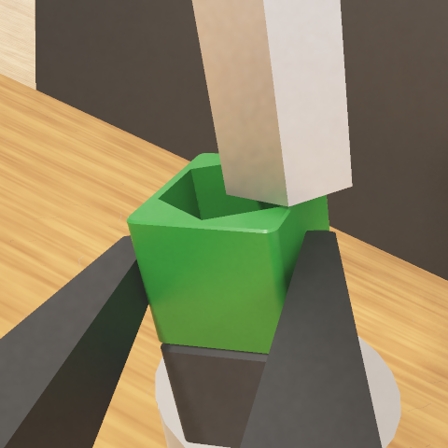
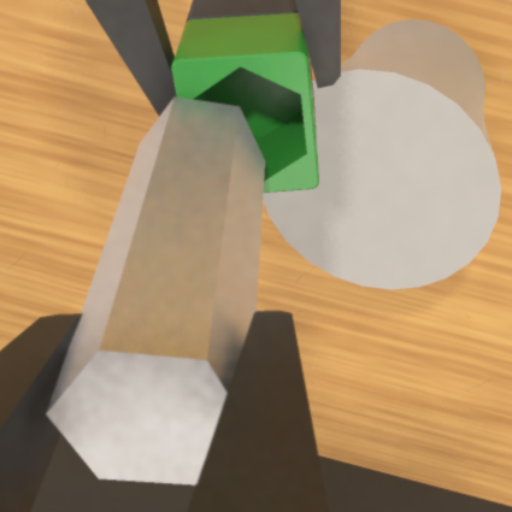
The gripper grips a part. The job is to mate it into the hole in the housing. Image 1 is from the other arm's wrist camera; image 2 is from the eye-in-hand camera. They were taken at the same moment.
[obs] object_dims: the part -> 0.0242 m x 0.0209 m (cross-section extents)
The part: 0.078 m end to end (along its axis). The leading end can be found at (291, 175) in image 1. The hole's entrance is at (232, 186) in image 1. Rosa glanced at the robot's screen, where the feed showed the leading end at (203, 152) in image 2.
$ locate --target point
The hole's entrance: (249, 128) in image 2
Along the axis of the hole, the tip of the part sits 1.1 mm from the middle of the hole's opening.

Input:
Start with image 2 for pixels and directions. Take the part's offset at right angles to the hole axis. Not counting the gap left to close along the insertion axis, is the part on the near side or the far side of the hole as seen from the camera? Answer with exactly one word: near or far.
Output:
far
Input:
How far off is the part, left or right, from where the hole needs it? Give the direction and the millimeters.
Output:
8.1 mm left
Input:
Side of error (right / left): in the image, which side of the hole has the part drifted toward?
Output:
Left
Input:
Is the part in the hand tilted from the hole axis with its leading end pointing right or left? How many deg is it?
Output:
0.2 degrees right
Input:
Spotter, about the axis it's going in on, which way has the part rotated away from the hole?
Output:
Counterclockwise
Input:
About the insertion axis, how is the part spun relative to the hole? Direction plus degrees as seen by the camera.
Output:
CCW 16.6°
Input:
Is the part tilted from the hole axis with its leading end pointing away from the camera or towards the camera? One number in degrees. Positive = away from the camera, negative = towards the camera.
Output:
0.4
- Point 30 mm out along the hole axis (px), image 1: (202, 5)
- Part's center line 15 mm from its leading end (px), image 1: (281, 91)
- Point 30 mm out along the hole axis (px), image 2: (242, 201)
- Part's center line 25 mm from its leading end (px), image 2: (191, 213)
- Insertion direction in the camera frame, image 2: [-0.11, -0.59, 0.80]
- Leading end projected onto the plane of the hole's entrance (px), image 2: (203, 149)
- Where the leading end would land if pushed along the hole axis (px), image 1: (291, 180)
